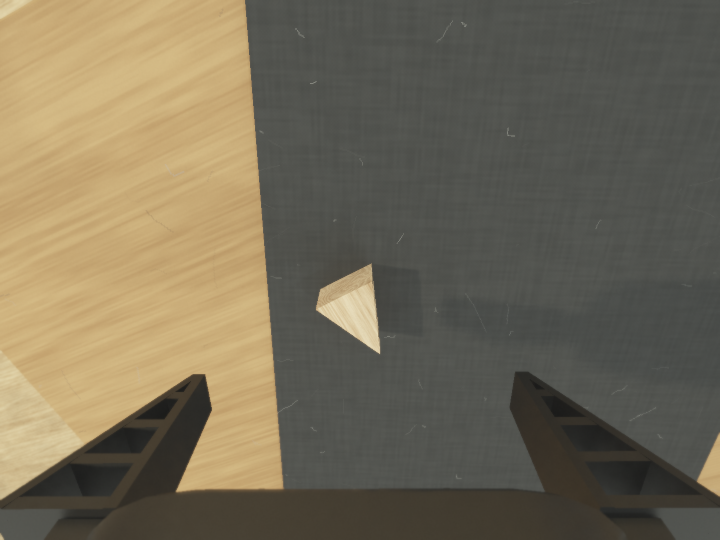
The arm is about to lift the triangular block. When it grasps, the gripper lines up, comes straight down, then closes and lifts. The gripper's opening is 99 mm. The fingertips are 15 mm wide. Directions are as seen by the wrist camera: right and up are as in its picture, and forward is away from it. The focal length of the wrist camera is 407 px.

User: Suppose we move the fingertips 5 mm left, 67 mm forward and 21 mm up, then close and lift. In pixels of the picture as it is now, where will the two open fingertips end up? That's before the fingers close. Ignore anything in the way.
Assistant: (248, 309) and (449, 307)

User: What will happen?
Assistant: It's held firmly, and lifts cleanly.

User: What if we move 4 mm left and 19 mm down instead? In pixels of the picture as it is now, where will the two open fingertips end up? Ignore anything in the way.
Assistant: (195, 451) and (498, 450)

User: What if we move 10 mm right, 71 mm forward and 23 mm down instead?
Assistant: (280, 394) and (478, 393)

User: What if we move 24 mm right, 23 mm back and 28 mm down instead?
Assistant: (267, 518) and (633, 518)

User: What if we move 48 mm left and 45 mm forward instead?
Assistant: (137, 361) and (363, 359)
